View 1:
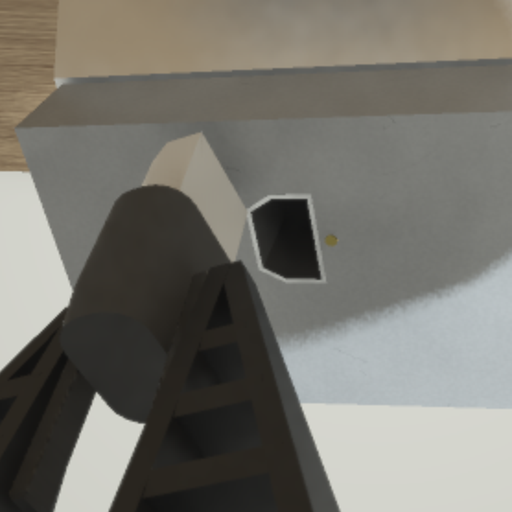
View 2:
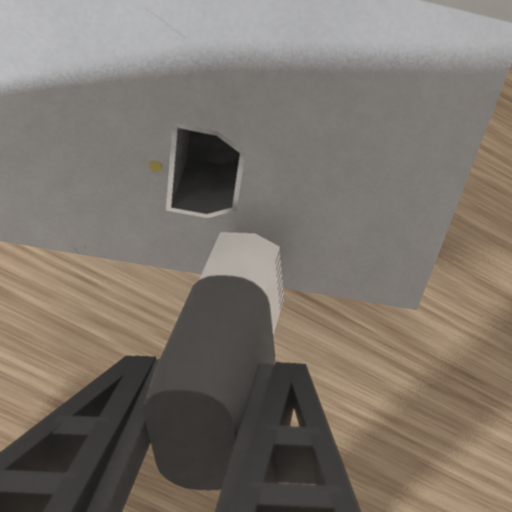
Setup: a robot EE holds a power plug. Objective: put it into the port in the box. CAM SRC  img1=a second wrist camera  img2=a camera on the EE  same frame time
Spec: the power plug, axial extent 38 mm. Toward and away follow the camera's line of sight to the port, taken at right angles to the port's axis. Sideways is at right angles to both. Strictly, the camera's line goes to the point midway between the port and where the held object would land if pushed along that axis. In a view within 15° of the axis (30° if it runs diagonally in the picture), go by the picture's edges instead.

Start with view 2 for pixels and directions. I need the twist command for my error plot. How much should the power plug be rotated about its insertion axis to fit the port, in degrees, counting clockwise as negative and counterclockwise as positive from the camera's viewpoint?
-14°
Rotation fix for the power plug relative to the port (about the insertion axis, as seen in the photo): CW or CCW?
CW
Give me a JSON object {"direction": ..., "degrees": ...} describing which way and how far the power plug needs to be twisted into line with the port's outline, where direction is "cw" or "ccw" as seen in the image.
{"direction": "cw", "degrees": 14}
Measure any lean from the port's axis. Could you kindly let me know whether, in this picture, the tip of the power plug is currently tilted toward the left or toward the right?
The tip is tilted toward the right.
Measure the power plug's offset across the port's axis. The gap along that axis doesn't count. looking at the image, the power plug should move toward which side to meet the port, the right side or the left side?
the left side
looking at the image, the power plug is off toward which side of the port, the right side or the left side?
the right side
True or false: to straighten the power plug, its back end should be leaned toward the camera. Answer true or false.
false
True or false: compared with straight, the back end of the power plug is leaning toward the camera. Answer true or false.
true
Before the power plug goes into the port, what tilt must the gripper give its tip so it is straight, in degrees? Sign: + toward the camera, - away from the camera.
+5°
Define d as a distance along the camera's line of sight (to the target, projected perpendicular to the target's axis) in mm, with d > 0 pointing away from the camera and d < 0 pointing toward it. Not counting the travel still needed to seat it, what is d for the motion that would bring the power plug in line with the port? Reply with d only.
-13.8
